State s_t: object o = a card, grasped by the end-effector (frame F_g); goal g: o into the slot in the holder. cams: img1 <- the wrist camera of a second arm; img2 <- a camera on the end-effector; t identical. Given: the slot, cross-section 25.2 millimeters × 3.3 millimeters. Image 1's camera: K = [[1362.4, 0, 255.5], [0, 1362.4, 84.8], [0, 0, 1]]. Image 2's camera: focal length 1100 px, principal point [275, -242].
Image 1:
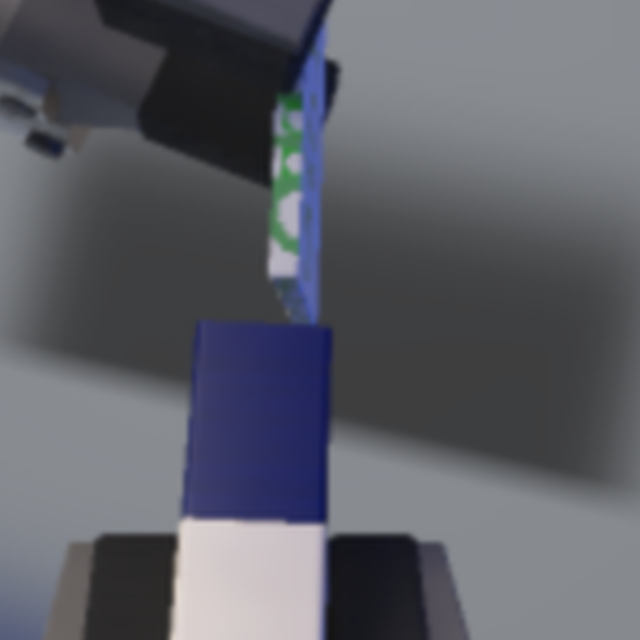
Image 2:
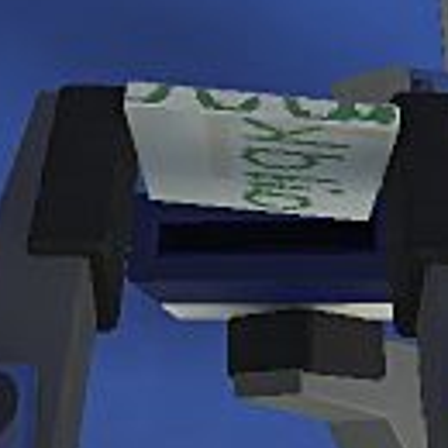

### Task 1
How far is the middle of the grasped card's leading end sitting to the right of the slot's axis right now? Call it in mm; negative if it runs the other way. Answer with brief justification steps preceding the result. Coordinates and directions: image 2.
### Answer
Leading end at [259, 200], slot at [263, 234]
Gap along the axis ≈ 7.1 mm
Pushed straight in, it lands at [270, 217]
Its miss has a component of 7.0 px right
Scale that way ≈ 8.55 px/mm
Offset = 7.0 / 8.55 = 0.8 mm
Answer: +0.8

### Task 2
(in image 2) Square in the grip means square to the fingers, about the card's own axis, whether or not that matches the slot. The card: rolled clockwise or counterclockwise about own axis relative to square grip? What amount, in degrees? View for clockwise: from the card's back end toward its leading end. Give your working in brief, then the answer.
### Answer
Across its leading end, its midline runs from [151, 190] to [367, 211]
Square in the fingers, that would run from [150, 198] to [367, 203]
So it's rolled about 4° clockwise
Answer: Clockwise, 4°

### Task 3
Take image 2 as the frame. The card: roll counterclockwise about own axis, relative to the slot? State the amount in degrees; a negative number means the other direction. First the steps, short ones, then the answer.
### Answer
Across its leading end, its midline runs from [151, 190] to [367, 211]
Matched to the slot, that would run from [150, 197] to [367, 204]
So it's rolled about 4° clockwise
Answer: -4

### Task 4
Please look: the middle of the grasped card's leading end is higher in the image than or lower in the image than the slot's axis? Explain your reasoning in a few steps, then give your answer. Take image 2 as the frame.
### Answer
Leading end at [259, 200], slot at [263, 234]
Gap along the axis ≈ 7.1 mm
Pushed straight in, it lands at [270, 217]
Its miss has a component of 17.2 px toward the top of the picture
Scale that way ≈ 9.17 px/mm
Offset = 17.2 / 9.17 = 1.9 mm
Answer: Higher
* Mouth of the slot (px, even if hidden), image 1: [268, 390]
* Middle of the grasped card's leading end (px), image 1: [295, 305]
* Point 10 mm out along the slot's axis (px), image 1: [274, 275]
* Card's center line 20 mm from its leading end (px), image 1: [303, 79]
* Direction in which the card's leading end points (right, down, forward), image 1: [-0.05, 0.94, -0.33]
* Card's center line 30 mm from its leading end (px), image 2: [261, 111]
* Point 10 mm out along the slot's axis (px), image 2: [246, 212]
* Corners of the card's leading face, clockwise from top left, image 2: [153, 180], [368, 201], [367, 221], [150, 199]
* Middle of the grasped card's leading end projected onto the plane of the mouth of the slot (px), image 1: [291, 388]
